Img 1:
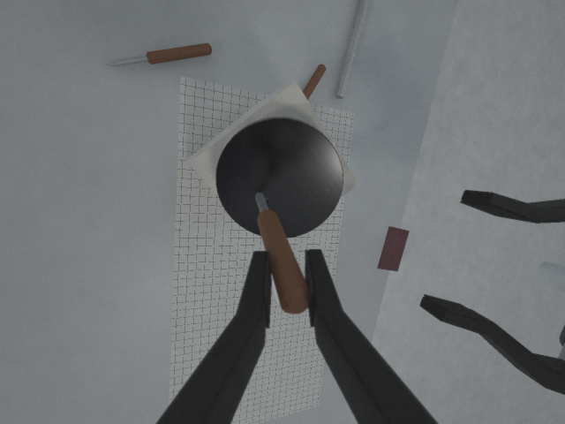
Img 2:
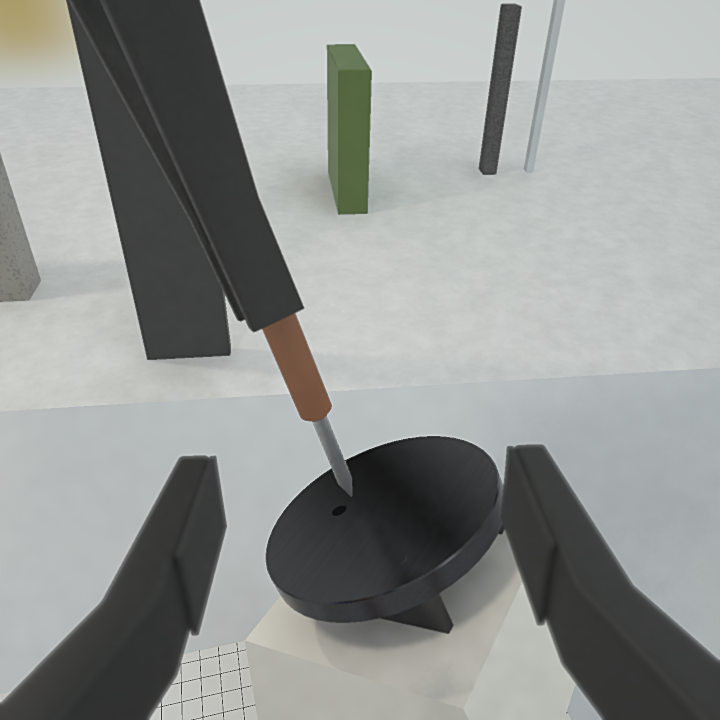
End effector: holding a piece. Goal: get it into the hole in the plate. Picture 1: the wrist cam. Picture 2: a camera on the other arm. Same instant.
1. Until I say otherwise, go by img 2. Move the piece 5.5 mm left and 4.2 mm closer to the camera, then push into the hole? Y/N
No. Tilt the piece's back end 2 degrees left and 12 degrees farther from the camera, pivoting on its leading end. Then make that move, and push it straight in.
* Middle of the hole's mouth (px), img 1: [264, 201]
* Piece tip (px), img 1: [257, 192]
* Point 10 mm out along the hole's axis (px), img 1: [263, 208]
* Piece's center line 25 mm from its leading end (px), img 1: [264, 210]
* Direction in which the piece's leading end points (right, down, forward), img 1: [-0.21, -0.42, 0.88]
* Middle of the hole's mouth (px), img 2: [339, 510]
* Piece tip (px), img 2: [351, 495]
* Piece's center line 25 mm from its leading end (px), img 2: [327, 437]
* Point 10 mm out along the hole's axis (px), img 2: [326, 485]
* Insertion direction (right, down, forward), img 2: [0.38, 0.86, 0.33]
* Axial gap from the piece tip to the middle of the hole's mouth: 0.2 mm
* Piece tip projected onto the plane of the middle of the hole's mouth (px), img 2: [351, 496]
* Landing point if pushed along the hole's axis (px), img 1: [257, 192]

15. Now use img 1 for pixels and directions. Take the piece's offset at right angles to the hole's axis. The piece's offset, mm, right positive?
-4.7 mm

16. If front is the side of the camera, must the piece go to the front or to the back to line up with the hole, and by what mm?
To the back, 5.0 mm.

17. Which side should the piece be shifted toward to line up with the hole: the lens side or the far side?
the far side
